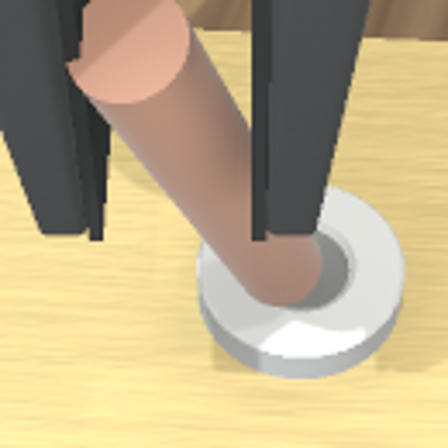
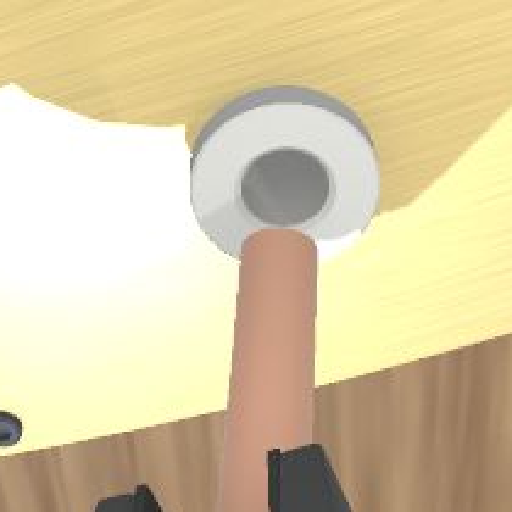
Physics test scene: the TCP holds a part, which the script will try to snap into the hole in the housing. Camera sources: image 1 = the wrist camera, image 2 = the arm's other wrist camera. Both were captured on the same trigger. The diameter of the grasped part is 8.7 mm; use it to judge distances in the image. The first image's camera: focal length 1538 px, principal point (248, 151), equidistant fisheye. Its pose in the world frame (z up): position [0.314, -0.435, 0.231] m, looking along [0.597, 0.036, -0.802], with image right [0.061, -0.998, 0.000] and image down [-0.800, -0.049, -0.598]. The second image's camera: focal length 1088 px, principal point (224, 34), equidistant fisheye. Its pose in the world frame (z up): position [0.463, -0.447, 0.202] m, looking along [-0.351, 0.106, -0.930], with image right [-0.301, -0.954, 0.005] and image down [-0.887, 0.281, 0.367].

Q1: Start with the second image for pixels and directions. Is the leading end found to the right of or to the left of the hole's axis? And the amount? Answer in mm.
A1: 1.3 mm left
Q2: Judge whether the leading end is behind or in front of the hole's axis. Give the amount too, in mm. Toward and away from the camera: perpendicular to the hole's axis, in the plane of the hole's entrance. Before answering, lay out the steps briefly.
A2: The second image: leading end at (279, 251), hole at (285, 191)
The first image: leading end at (279, 265), hole at (301, 264)
Let g be the gap along the axis, d the offset away from the second image's camera, and s the offset to the right in the second image
s ≈ -1.3 mm
In the second image it looks 6.6 mm out along the axis: 0.5 g + 0.87 d + 0.01 s = 6.6
In the first image it looks -0.2 mm out along the axis: 0.54 g - 0.83 d - 0.16 s = -0.2
Solving: g = 5.8 mm, d = 4.3 mm
So: 4.3 mm behind
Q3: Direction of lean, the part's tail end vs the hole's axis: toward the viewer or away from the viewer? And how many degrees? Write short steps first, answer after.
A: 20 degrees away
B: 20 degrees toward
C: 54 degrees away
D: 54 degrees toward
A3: If it were straight, the part would be seen about 33° from end-on
It's seen about 53° from end-on
Its tail end leans 53 - 33 = 20° away from the viewer, so its leading end points toward the viewer
So: A
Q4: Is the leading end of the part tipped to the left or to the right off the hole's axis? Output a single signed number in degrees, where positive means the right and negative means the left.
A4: 7
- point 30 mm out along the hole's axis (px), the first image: (310, 85)
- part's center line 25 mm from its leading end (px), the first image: (227, 189)
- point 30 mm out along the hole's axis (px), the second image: (303, 354)
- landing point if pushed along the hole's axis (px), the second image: (277, 224)
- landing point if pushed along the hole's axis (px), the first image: (279, 294)
